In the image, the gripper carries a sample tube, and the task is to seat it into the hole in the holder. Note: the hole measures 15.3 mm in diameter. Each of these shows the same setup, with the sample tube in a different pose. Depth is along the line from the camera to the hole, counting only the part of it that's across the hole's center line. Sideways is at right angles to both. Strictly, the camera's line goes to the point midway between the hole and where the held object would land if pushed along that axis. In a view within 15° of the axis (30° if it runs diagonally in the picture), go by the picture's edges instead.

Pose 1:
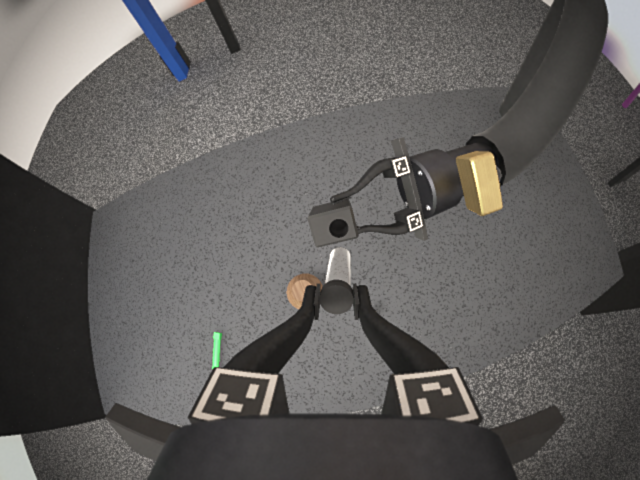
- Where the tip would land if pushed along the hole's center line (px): (339, 233)
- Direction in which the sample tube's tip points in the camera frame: [0.10, -0.30, 0.95]
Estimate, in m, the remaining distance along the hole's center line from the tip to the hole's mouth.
Can't tell exactly at this size: roughly 0.0320 to 0.0540 m. A closer look would help.

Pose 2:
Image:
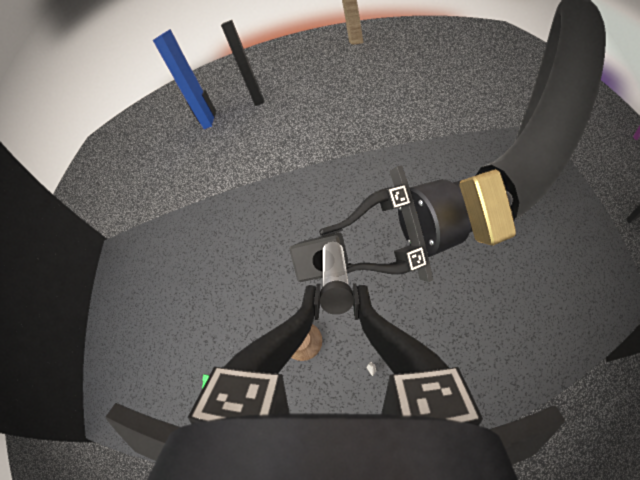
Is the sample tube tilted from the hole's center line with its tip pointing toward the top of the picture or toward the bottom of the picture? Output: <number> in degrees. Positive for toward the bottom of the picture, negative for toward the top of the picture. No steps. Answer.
-18
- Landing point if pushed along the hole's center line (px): (335, 246)
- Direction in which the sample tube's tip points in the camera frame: [0.01, -0.38, 0.92]
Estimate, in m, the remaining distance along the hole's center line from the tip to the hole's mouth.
Can't tell exactly from nearly end-on: roughly 0.0060 to 0.0240 m. A side view would help.

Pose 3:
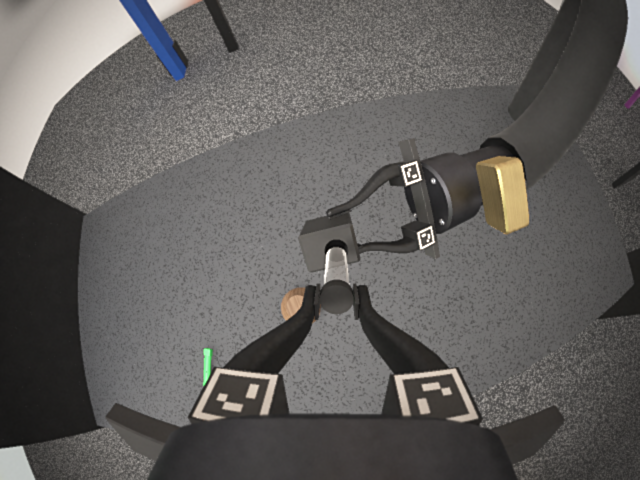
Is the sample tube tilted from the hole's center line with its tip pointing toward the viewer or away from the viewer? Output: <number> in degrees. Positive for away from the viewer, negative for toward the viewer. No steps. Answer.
0
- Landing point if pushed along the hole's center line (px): (336, 250)
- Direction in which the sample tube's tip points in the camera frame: [0.06, -0.30, 0.95]
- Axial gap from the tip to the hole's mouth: 0.0094 m

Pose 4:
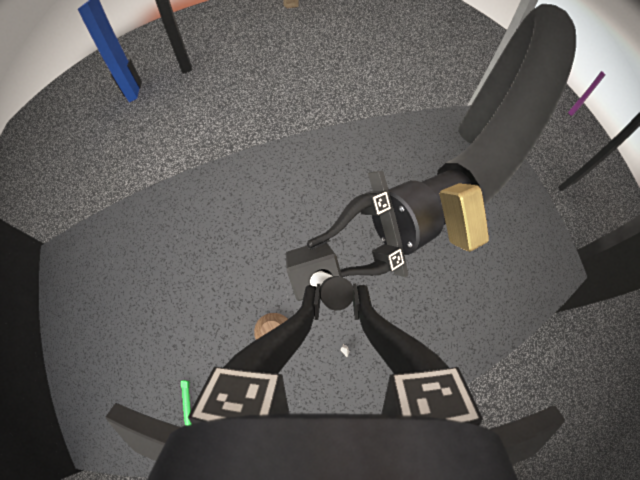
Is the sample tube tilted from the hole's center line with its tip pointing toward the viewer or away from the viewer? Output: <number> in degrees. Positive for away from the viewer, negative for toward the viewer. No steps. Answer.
15
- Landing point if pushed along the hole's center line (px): (315, 270)
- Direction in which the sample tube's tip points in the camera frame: [-0.14, 0.05, 0.99]
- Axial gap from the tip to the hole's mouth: 0.0197 m

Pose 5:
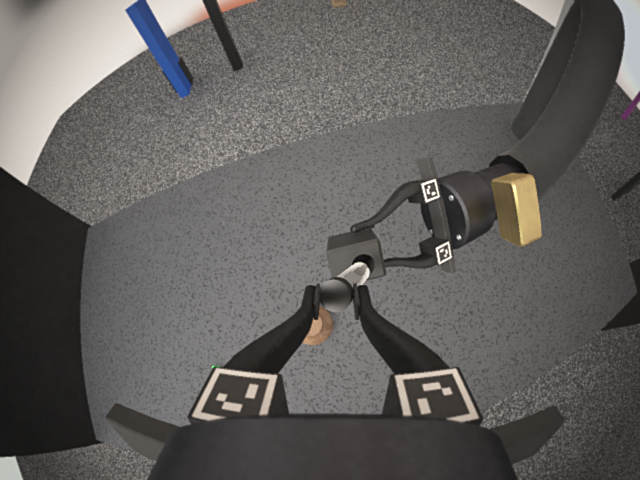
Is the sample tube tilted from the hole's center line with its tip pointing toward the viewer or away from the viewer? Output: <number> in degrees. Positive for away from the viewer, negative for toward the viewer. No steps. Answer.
13
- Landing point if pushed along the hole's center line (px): (358, 265)
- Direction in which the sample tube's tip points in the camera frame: [0.35, -0.08, 0.93]
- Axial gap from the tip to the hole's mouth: 0.0118 m

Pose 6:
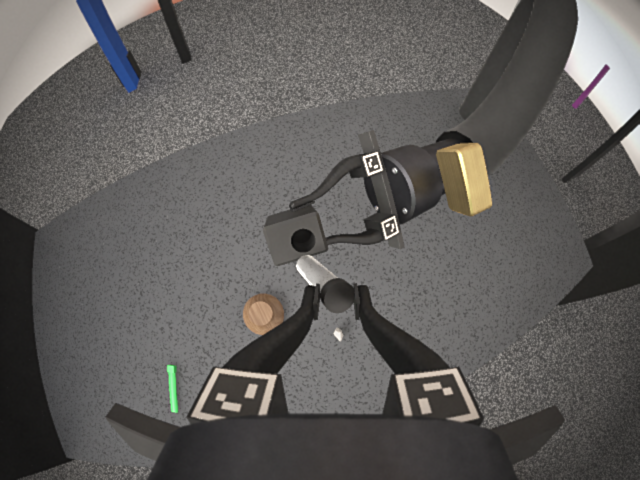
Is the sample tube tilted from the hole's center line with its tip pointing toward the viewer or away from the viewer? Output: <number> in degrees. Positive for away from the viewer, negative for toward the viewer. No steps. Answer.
0
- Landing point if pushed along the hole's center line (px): (304, 259)
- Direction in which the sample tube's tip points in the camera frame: [-0.33, -0.19, 0.92]
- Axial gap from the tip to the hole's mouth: 0.0078 m

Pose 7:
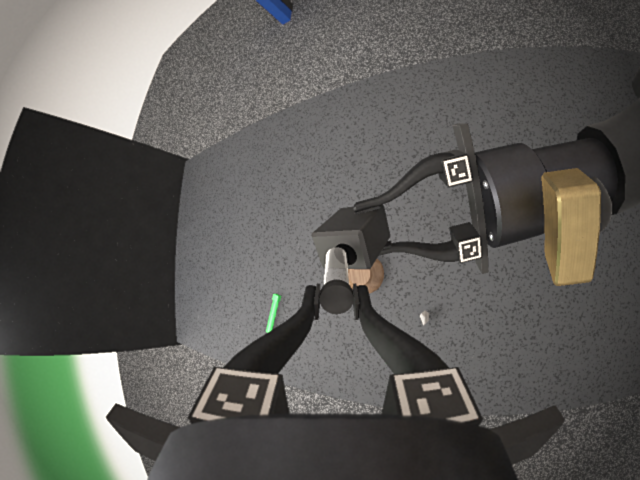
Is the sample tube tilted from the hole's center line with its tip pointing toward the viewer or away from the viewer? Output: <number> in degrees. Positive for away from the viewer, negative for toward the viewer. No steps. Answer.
27
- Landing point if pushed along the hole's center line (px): (338, 253)
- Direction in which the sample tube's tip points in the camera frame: [0.06, -0.30, 0.95]
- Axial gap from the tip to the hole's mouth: 0.0029 m

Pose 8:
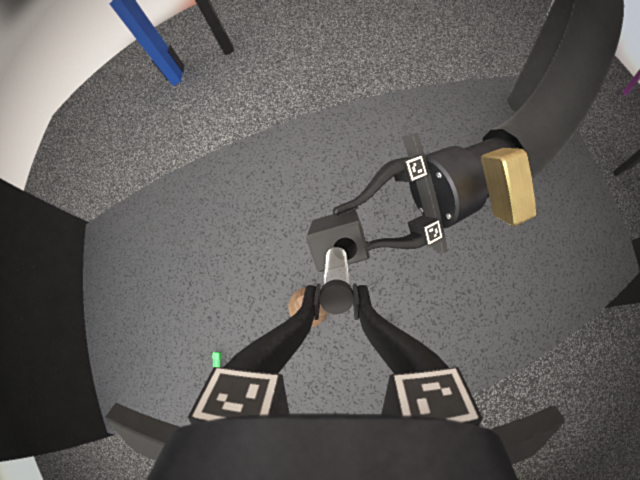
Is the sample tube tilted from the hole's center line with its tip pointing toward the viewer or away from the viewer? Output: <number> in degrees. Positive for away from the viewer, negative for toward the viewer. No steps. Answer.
0
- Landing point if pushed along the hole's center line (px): (336, 251)
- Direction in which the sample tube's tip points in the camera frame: [0.06, -0.30, 0.95]
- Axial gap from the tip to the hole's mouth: 0.0079 m
